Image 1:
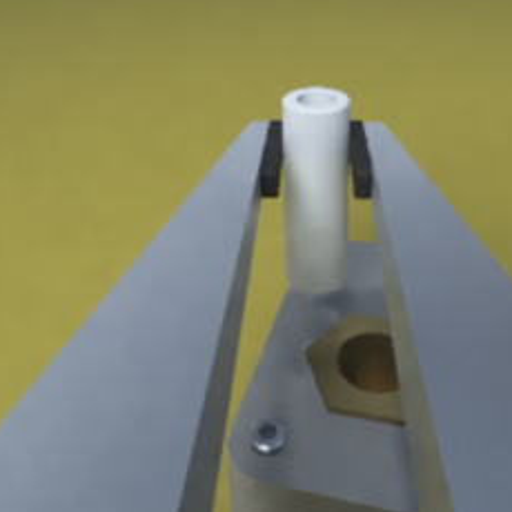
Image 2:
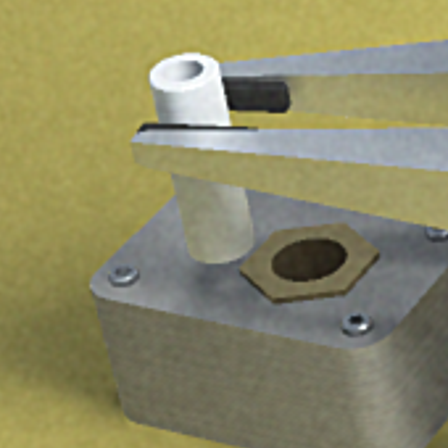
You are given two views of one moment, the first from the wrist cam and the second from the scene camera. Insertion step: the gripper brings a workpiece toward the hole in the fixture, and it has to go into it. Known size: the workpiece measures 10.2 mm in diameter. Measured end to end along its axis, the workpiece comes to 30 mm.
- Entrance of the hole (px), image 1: (375, 361)
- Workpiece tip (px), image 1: (316, 273)
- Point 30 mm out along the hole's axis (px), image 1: (381, 181)
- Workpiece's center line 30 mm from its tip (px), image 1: (316, 100)
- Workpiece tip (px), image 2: (222, 244)
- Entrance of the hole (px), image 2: (309, 259)
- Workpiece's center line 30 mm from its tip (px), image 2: (183, 72)
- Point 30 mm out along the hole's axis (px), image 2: (275, 92)
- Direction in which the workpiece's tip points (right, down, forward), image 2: [0.08, 0.78, 0.62]
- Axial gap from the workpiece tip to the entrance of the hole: 8 mm
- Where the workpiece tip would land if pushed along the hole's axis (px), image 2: (232, 290)
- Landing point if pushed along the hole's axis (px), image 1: (316, 316)
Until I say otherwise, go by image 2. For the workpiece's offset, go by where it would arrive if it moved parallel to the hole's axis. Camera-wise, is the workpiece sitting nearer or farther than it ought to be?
nearer
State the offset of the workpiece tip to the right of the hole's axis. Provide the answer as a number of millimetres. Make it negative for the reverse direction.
-12
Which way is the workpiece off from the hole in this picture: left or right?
left
